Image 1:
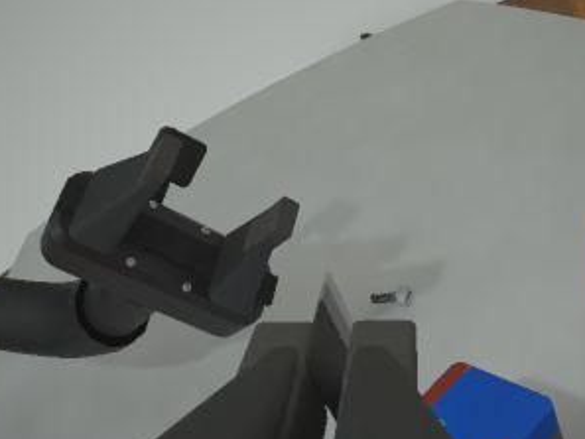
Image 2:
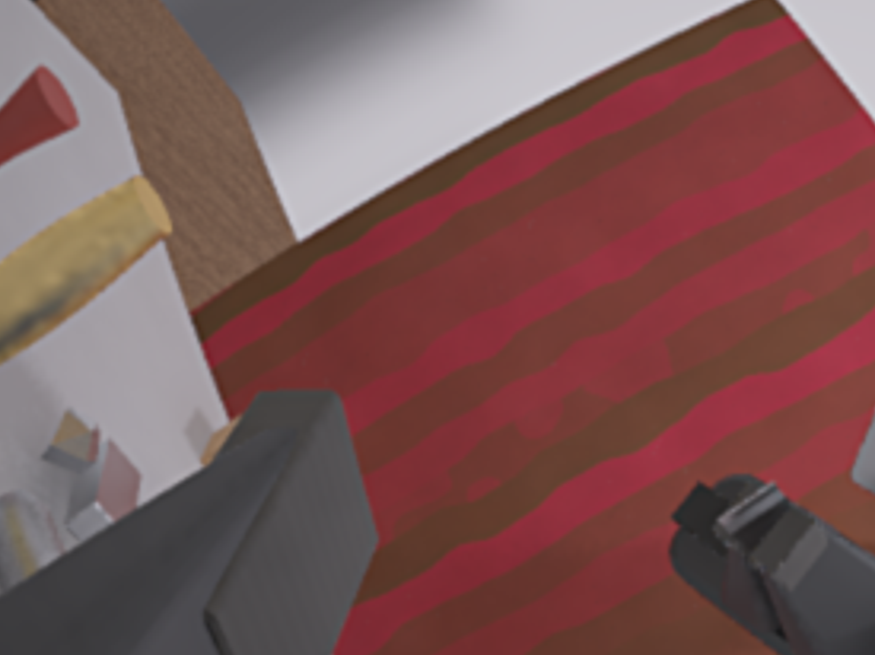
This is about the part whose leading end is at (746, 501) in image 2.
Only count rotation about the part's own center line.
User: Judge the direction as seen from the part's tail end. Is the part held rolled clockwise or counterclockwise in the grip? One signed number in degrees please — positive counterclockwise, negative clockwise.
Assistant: 20
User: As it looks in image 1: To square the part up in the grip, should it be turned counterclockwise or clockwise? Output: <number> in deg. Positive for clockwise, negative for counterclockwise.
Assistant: 20
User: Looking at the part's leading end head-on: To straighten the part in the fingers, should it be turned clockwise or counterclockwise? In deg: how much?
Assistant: counterclockwise, 20 deg
